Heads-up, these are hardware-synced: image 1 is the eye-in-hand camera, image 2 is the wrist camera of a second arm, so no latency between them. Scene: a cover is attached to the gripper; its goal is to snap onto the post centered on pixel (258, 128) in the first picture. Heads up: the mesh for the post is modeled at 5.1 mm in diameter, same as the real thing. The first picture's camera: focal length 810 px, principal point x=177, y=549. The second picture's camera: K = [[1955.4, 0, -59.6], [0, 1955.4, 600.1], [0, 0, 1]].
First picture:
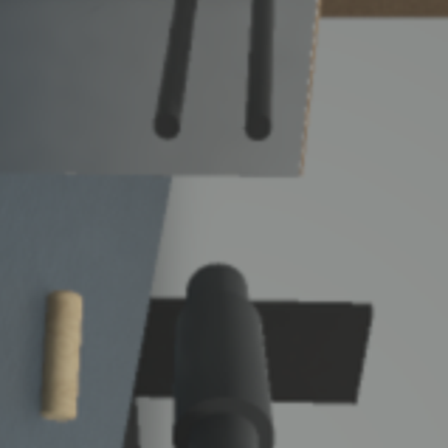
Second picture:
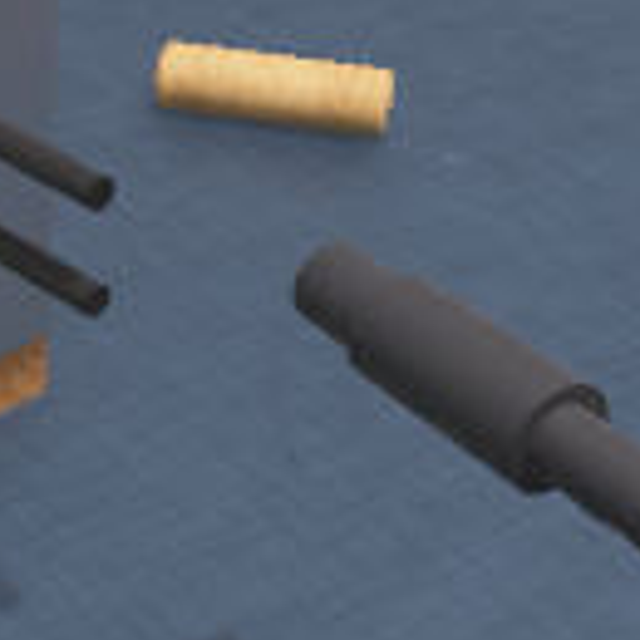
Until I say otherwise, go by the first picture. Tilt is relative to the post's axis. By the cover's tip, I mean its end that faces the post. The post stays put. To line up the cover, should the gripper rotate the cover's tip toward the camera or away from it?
Rotate the tip 13° toward the camera.
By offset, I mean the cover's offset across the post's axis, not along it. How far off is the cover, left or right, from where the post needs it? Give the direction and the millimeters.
5.8 mm left
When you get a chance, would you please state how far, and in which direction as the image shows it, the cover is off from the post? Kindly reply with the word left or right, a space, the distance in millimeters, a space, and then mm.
left 5.8 mm
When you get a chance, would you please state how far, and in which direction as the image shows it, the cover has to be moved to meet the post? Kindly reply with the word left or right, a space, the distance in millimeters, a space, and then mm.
right 5.8 mm
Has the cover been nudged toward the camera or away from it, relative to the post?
Away from it
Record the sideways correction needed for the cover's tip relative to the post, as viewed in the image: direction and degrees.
Right, 3°
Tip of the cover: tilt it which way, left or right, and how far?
3° to the right
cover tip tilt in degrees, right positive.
-3
